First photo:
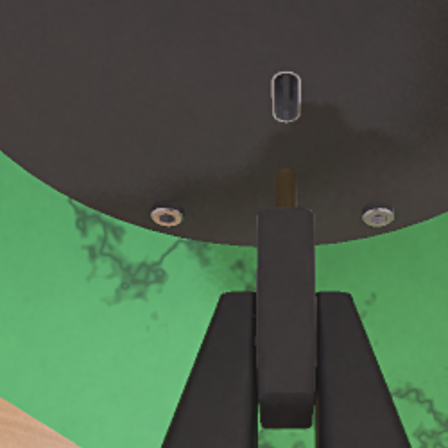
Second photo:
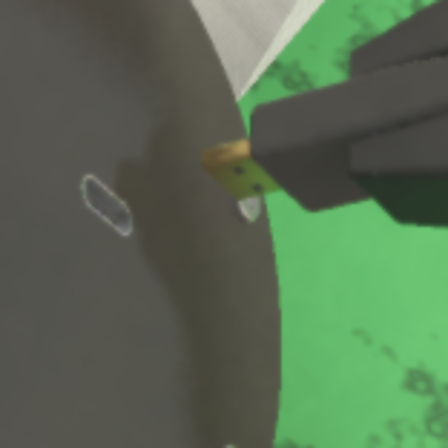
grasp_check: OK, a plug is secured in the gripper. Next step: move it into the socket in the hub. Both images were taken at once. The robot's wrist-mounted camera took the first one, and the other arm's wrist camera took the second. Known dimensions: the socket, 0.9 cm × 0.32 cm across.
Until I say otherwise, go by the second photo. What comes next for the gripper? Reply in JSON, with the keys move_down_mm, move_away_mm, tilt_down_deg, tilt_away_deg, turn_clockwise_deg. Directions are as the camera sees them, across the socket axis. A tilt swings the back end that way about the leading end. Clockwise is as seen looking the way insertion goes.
{"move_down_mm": 0.1, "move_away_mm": 0.3, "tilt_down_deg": 0, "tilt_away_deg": 0, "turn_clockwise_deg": 0}
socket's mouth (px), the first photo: (286, 97)
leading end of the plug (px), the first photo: (285, 187)
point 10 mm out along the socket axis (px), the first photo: (286, 160)
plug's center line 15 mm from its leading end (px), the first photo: (286, 294)
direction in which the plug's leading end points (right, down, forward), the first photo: [-0.01, -0.93, 0.38]
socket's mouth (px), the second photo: (107, 205)
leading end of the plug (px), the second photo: (220, 175)
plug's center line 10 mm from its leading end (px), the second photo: (306, 153)
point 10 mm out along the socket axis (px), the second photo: (187, 185)
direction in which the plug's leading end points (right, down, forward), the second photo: [-0.79, 0.28, 0.54]
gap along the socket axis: 14 mm
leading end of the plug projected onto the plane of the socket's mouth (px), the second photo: (105, 204)
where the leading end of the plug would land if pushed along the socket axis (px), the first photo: (285, 96)
